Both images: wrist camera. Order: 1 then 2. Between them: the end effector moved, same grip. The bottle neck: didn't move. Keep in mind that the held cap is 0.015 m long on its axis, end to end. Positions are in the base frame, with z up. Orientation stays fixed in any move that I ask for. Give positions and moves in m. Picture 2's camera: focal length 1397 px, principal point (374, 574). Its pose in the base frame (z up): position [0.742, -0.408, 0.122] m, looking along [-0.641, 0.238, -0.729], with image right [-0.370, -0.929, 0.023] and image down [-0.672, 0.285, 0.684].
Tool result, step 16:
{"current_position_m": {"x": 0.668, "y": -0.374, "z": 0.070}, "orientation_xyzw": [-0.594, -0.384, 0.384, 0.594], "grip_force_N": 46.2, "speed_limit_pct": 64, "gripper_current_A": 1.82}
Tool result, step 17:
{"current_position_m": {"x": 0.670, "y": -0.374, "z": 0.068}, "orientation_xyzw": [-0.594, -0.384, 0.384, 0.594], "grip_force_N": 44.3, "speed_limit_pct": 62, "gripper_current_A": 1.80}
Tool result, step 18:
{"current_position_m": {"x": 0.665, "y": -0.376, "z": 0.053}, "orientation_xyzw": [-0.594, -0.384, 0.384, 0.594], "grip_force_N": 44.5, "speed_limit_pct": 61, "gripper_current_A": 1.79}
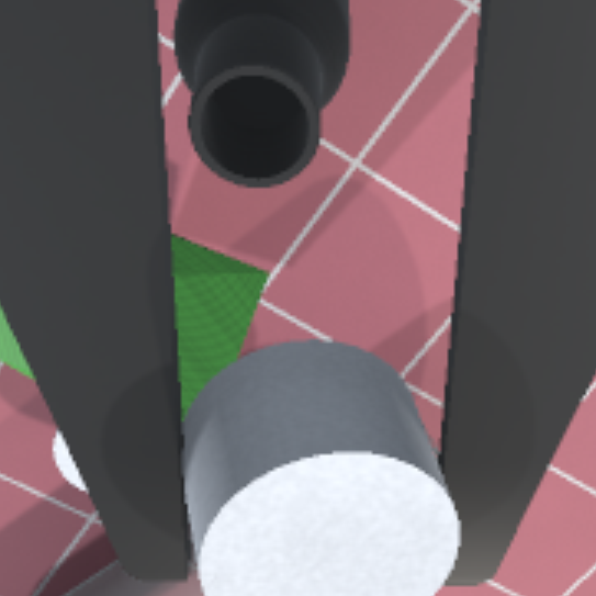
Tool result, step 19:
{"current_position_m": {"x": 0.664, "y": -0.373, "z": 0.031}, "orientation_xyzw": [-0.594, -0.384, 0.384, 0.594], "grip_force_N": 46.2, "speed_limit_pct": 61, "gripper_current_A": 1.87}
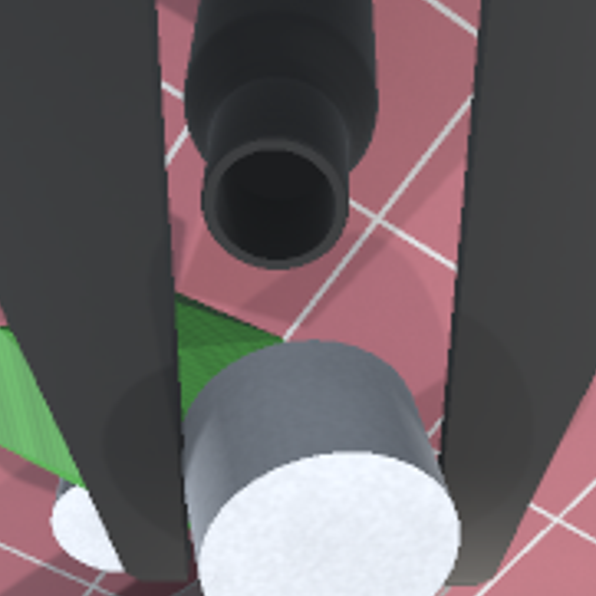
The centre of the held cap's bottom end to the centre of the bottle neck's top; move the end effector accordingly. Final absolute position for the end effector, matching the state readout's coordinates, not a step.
{"x": 0.666, "y": -0.371, "z": -0.008}

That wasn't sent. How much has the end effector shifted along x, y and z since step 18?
{"x": -0.001, "y": 0.003, "z": -0.022}

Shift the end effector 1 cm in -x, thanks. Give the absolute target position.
{"x": 0.654, "y": -0.373, "z": 0.031}
